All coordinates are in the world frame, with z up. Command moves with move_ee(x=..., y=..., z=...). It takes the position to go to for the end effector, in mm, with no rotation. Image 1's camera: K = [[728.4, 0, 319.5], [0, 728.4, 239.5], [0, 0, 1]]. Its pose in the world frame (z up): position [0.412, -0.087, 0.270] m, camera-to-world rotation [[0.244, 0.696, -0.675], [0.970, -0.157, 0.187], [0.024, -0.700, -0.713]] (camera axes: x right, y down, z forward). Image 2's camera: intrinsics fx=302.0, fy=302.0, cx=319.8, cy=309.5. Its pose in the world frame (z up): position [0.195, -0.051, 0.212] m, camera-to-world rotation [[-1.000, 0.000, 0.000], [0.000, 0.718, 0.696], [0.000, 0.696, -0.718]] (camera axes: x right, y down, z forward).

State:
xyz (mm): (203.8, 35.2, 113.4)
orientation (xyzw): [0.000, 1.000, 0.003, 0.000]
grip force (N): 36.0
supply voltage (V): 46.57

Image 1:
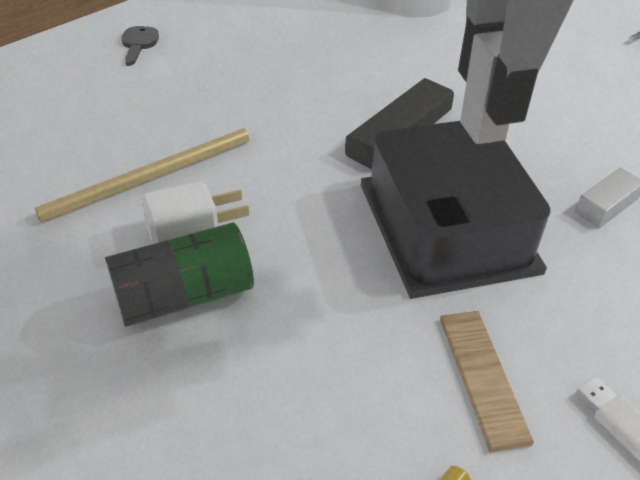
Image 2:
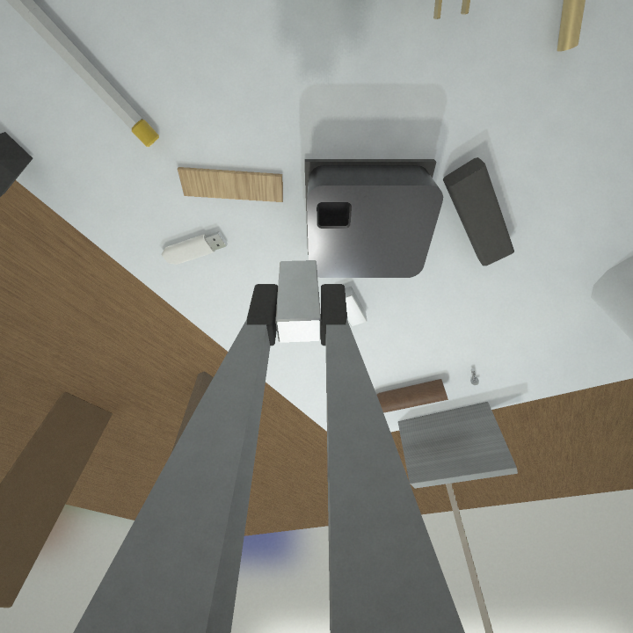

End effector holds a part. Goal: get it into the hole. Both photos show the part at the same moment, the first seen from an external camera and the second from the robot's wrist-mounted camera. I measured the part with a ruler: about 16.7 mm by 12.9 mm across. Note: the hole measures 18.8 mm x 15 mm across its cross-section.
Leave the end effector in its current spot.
move_ee(x=203.8, y=35.2, z=113.4)
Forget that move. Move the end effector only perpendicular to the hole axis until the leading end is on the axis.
move_ee(x=185.3, y=37.4, z=113.4)
